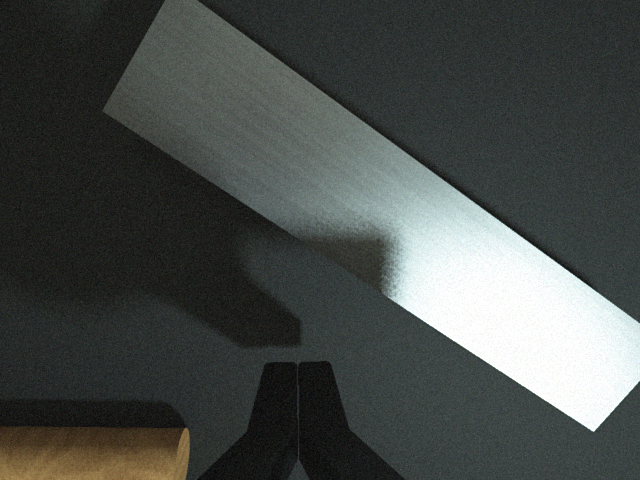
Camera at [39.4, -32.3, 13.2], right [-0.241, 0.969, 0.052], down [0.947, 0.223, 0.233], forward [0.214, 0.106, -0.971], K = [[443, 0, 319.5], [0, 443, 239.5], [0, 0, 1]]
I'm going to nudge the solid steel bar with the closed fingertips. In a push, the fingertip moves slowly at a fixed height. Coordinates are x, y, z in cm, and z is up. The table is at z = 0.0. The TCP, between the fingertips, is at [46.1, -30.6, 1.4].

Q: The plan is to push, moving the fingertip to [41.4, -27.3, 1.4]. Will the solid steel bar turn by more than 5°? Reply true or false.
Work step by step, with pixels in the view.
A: The push goes from [297, 376] to [451, 250].
In the view, it goes mostly right.
The center of mass is at [403, 230].
The push's line passes below the center of mass.
Pushing right, below the center of mass, turns it counterclockwise.
Answer: true
